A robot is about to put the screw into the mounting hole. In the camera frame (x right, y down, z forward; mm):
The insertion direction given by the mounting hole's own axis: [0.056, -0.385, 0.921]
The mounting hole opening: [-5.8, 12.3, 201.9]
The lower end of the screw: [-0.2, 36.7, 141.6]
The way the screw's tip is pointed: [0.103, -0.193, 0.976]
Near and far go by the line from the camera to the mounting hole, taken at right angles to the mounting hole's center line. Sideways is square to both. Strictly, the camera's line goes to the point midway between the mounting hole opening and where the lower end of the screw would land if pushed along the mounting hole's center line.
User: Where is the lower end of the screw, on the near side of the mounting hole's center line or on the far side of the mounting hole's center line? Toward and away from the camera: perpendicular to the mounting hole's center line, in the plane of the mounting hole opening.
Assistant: near side

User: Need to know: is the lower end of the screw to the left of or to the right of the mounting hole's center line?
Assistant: right

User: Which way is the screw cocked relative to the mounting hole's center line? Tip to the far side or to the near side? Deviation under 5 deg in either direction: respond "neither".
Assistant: far side

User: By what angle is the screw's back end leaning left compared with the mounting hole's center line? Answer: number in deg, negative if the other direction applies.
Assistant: 4
